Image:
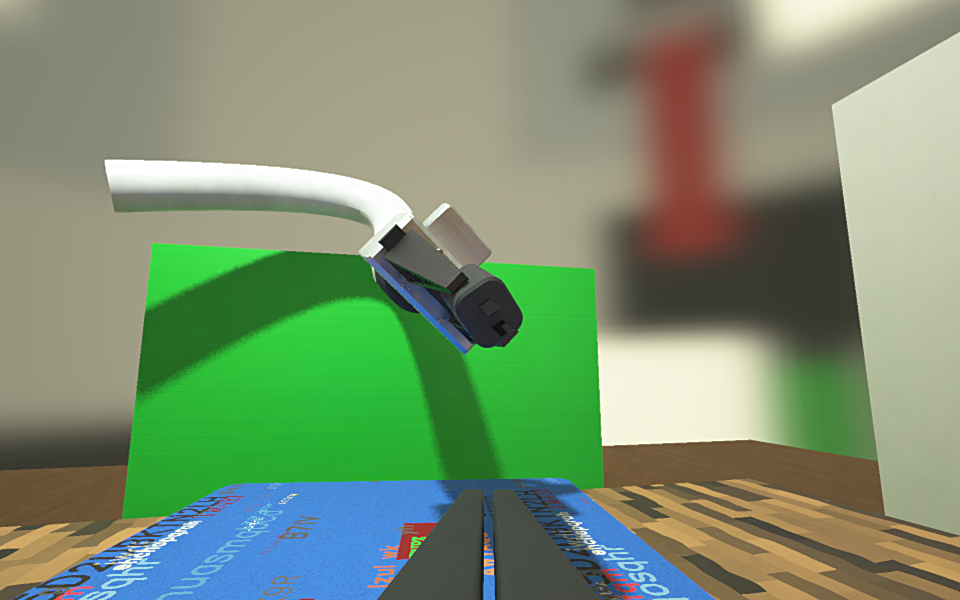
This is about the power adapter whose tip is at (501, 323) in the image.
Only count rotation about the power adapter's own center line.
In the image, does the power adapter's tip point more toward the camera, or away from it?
Toward

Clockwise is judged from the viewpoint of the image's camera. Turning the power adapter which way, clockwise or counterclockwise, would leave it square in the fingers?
Counterclockwise

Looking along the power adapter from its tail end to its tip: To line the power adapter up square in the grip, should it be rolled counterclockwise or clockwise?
Clockwise
